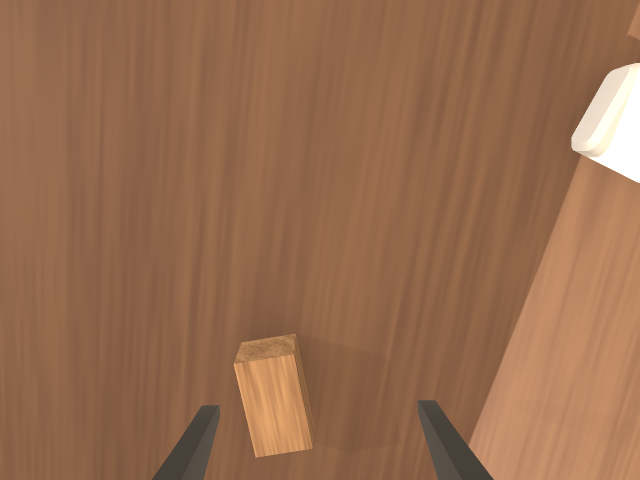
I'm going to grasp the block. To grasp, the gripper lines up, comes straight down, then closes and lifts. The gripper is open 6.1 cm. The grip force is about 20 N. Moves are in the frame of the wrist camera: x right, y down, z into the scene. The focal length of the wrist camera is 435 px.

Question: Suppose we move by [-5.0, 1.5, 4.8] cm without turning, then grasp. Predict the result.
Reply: A finger hits the block on the way in.
